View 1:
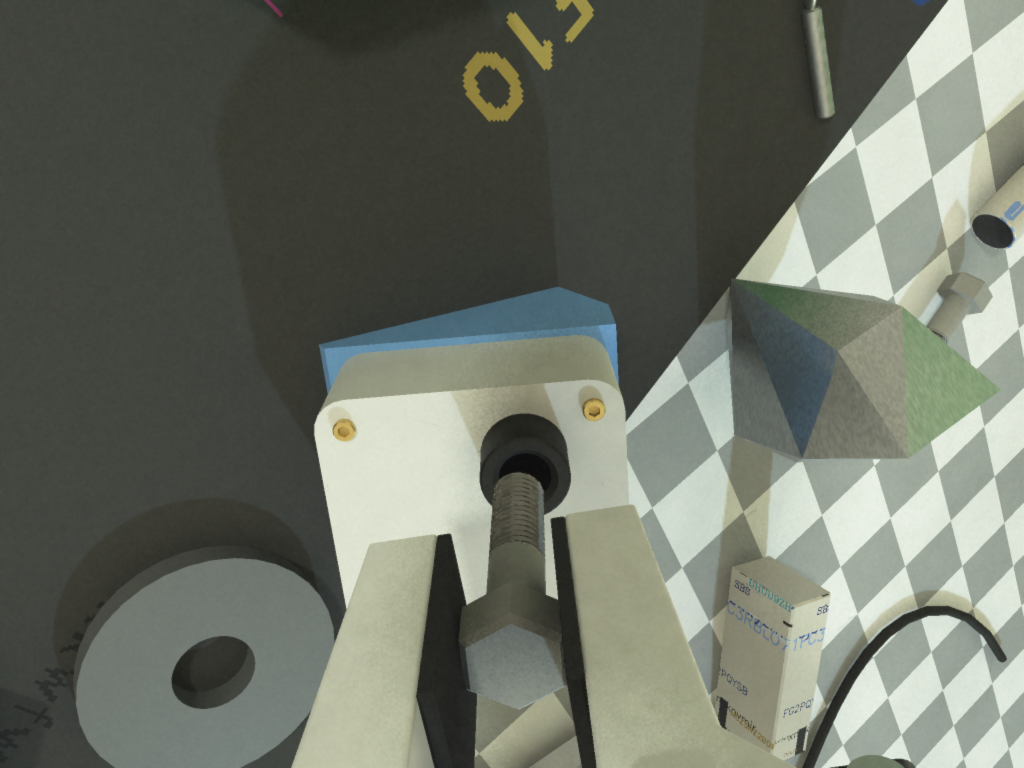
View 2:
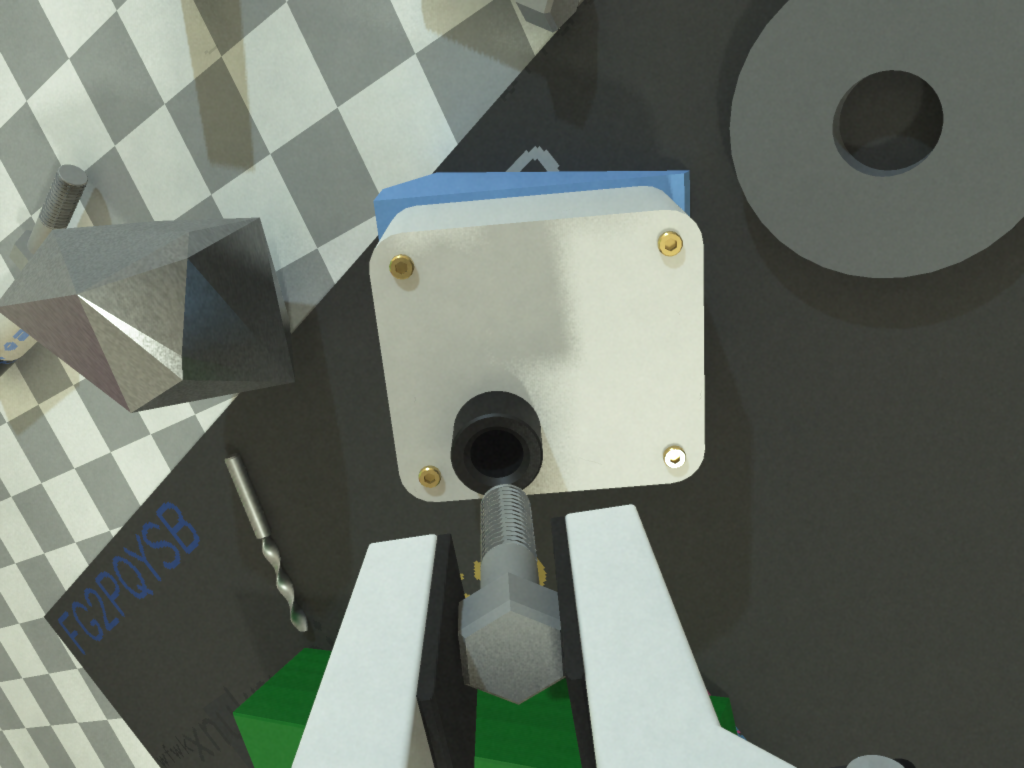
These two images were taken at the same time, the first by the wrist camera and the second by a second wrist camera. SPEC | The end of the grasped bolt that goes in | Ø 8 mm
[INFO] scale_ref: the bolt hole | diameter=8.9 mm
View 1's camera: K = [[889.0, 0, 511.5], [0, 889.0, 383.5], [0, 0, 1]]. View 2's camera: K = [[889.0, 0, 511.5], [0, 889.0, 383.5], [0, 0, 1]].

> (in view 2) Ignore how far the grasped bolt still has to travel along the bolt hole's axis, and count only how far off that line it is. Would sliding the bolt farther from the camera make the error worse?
Yes
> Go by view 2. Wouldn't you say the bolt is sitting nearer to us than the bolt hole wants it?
No
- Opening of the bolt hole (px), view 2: (496, 456)
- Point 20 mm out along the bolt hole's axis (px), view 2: (495, 517)
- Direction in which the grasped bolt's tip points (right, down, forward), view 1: [0.02, -0.41, 0.91]
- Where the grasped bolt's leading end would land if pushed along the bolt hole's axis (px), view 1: (517, 462)
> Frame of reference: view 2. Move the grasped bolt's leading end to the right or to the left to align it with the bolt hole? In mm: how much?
Left, 1 mm
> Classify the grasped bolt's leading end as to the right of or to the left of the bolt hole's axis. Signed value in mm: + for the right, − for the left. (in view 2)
1
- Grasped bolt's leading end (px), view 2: (505, 505)
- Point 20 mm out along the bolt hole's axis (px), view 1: (528, 543)
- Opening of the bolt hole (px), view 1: (525, 479)
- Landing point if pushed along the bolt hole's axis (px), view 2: (505, 474)
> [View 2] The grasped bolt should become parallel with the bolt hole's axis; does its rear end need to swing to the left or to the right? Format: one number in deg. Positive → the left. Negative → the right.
1.5
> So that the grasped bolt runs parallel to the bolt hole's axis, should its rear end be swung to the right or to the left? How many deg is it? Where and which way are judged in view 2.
Left, 1.5°
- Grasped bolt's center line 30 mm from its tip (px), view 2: (511, 615)
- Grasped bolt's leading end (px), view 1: (518, 493)
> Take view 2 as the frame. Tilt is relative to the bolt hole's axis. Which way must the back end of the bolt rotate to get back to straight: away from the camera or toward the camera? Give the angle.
Away from the camera, 2.6°
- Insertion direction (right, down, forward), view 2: [-0.01, -0.36, 0.93]
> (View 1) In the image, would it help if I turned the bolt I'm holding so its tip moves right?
No
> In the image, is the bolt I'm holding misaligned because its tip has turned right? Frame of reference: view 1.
Yes
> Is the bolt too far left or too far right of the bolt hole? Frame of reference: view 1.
left
